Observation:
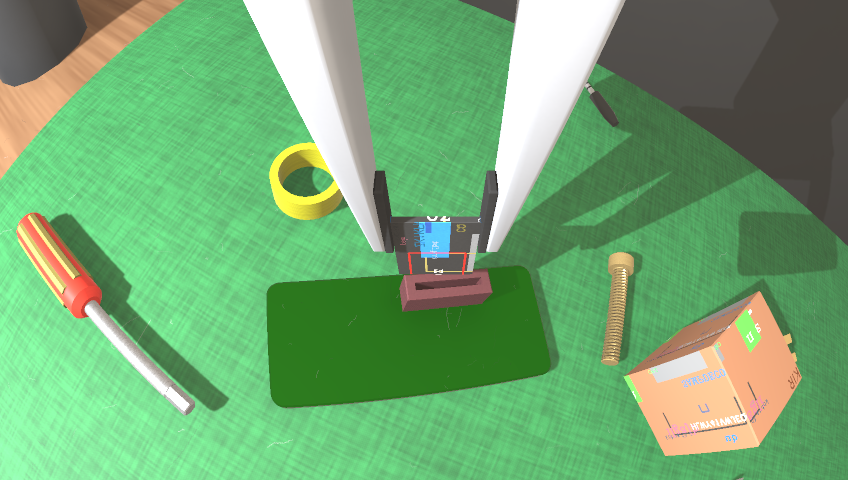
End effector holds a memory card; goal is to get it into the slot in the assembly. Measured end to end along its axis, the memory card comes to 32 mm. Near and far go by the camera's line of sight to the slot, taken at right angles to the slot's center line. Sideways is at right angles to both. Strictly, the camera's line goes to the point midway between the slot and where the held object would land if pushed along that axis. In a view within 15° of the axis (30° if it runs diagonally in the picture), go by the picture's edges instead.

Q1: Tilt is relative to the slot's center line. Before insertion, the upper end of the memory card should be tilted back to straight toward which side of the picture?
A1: Right
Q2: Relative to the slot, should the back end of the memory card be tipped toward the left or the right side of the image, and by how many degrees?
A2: Toward the right side, 11 degrees
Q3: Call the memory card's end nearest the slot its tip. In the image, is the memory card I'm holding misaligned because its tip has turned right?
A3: Yes
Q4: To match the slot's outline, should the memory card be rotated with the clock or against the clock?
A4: against
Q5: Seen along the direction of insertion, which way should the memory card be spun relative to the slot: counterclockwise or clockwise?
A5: It should be spun counterclockwise.
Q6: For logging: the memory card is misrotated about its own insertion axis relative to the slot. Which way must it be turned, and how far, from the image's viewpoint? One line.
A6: counterclockwise 10 degrees
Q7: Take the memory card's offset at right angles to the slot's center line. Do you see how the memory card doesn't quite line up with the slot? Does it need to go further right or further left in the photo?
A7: It needs to go further right.
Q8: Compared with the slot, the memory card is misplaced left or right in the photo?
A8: Left
